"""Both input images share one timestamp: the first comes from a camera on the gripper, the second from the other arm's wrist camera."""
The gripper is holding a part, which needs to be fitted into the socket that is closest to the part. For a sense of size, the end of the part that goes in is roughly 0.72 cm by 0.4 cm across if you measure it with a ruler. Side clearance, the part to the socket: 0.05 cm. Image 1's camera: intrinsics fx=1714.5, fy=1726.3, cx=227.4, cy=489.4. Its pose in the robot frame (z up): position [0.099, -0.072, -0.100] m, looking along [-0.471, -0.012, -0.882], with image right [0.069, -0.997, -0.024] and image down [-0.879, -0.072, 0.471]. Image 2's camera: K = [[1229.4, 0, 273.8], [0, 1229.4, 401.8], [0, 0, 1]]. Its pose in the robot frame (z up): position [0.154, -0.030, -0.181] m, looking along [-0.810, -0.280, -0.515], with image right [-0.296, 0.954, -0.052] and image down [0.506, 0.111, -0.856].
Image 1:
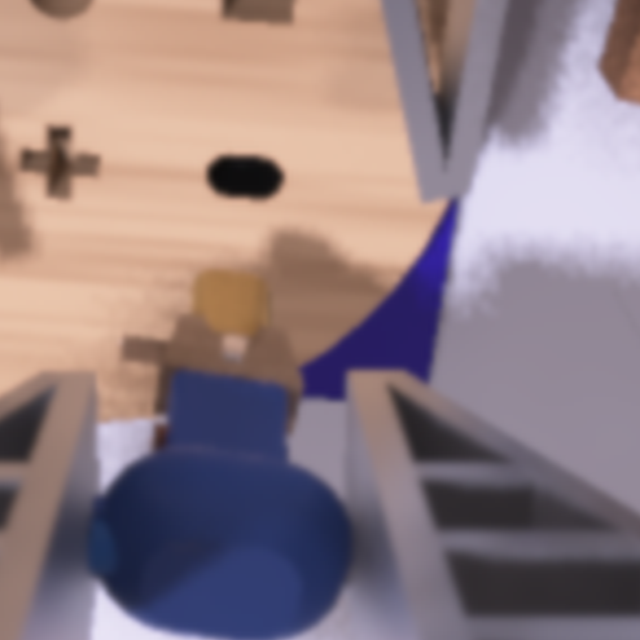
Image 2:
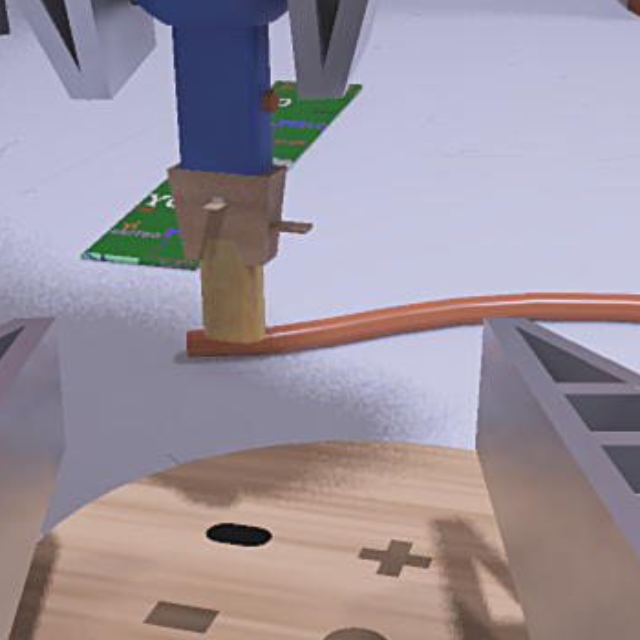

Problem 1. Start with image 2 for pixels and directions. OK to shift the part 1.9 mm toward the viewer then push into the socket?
No. That move goes the wrong way. Twist the part 6° anticlockwise, as seen from its tail end. Shift the part 1.9 mm away from the viewer. Then slide it straight in.
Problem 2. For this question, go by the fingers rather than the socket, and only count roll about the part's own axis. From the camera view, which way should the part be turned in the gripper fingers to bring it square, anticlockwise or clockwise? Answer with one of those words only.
anticlockwise
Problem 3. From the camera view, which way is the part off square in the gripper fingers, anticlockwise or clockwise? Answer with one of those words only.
clockwise
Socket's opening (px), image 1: [244, 177]
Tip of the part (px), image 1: [231, 289]
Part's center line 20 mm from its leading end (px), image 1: [227, 408]
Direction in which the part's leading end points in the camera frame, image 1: [0.02, -0.57, 0.82]
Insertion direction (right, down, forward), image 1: [0.03, -0.60, 0.80]
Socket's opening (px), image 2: [238, 534]
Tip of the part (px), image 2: [234, 335]
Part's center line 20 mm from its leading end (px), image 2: [226, 155]
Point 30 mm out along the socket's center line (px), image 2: [233, 296]
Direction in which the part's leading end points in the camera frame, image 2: [0.03, 0.91, 0.42]
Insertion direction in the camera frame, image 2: [0.01, 0.92, 0.39]
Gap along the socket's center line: 26.1 mm
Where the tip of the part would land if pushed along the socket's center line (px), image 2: [239, 542]
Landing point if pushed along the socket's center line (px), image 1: [239, 160]
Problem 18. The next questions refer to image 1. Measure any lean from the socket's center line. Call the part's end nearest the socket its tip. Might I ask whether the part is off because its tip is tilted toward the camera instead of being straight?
No
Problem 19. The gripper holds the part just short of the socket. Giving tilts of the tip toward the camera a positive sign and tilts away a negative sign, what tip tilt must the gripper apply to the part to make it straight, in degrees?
+2°
